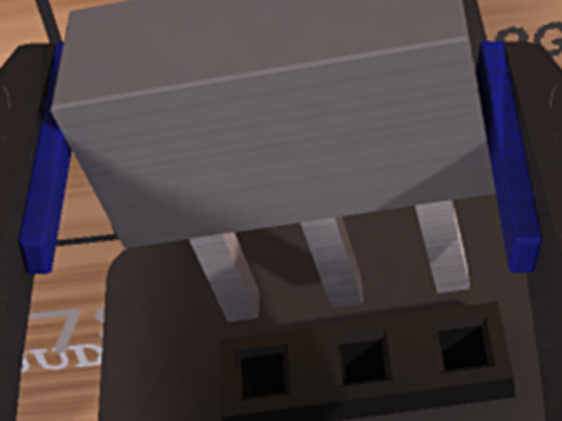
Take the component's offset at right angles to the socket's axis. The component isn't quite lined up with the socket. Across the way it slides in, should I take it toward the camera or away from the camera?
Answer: toward
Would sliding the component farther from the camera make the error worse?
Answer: Yes
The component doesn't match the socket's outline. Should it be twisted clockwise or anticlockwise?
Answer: anticlockwise
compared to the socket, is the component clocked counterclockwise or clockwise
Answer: clockwise
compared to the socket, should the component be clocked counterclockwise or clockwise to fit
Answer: counterclockwise
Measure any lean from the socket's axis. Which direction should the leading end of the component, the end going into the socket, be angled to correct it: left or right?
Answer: left
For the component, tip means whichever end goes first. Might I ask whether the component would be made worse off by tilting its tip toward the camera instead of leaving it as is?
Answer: Yes
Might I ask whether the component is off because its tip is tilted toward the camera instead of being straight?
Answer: Yes
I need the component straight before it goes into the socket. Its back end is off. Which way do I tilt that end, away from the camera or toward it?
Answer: Toward the camera.
